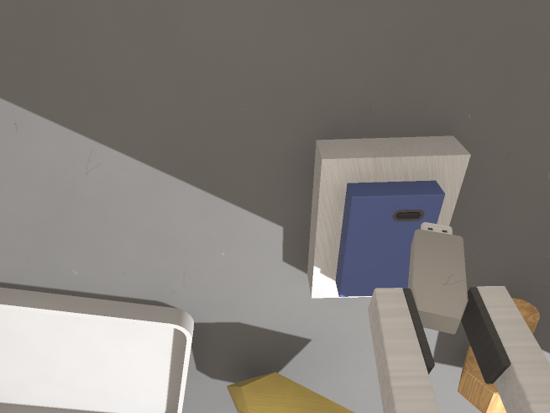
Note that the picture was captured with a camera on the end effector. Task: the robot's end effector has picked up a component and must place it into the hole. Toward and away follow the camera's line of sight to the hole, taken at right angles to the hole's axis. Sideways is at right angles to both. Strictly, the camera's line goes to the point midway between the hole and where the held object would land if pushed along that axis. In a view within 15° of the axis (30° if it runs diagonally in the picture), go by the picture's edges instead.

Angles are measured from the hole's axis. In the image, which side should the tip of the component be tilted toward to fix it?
Left
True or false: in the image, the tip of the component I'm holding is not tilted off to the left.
True
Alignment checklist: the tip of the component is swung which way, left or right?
right
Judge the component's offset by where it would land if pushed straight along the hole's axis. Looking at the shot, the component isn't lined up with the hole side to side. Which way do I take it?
Left
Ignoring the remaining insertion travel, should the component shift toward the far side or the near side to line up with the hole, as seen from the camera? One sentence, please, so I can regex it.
It should shift toward the far side.
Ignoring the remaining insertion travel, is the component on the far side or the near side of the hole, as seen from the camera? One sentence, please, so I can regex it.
It is on the near side.
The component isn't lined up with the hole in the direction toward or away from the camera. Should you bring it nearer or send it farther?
Farther
